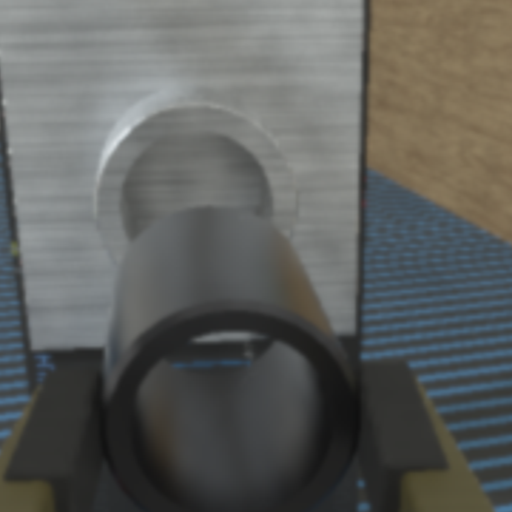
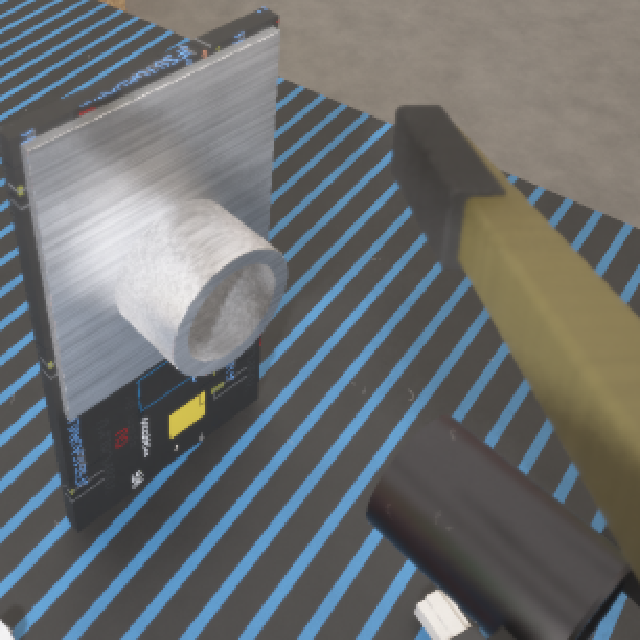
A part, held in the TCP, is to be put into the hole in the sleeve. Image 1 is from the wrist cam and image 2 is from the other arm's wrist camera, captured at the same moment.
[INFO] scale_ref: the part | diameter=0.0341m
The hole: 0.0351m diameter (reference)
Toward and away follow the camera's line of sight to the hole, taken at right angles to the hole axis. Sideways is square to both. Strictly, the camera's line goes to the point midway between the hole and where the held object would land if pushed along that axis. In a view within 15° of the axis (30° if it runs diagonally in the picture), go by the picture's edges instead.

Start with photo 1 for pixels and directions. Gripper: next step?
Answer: It's lined up and straight, so slide it straight in.

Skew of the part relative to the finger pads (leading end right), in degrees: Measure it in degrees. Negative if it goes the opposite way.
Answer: -4.1
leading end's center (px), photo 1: (211, 304)
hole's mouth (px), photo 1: (197, 207)
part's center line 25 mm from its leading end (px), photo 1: (220, 357)
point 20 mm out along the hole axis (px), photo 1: (201, 230)
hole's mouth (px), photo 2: (232, 313)
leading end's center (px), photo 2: (411, 469)
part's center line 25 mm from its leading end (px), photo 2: (494, 541)
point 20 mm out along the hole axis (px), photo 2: (279, 353)
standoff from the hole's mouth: 68.1 mm
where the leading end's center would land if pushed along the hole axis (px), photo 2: (232, 313)
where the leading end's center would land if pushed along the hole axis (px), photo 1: (195, 208)

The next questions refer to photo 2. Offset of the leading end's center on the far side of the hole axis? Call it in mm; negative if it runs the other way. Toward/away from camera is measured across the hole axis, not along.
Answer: -0.1
